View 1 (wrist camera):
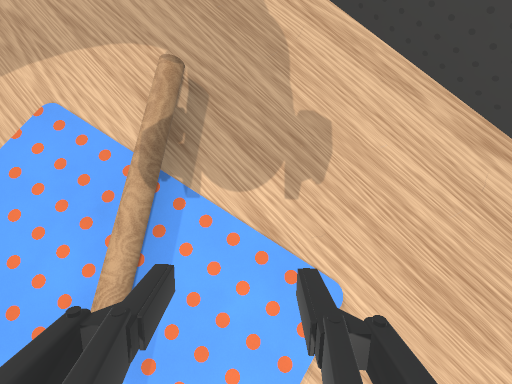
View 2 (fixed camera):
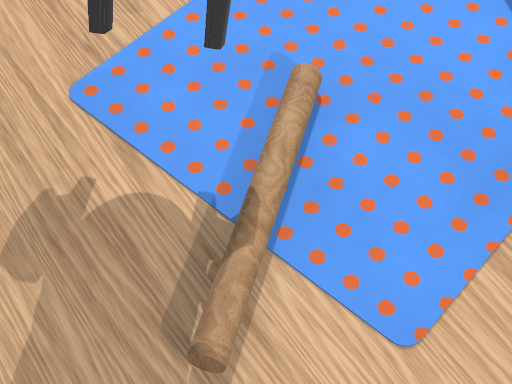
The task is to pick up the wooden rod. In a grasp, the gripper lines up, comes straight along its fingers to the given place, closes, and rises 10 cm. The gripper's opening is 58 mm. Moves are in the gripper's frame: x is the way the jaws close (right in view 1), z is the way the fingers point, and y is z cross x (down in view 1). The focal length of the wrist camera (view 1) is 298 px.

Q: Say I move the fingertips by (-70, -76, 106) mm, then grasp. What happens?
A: It's held firmly, and lifts cleanly.

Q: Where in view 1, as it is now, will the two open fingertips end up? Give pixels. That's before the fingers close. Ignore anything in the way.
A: (118, 115) and (194, 117)
